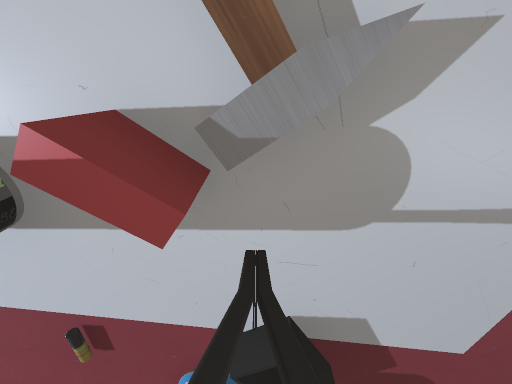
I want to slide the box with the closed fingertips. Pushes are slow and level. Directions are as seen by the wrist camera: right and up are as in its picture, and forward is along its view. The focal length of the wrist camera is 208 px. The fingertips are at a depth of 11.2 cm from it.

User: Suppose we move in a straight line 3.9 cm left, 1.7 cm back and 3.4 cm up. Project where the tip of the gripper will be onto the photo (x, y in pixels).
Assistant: [170, 194]

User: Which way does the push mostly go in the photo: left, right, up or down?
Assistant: left

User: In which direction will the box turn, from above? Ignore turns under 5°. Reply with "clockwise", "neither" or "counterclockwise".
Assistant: counterclockwise

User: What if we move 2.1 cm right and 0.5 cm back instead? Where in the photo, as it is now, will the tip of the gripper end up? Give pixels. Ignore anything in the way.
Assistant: [296, 259]

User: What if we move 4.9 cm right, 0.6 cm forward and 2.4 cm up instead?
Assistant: [342, 210]
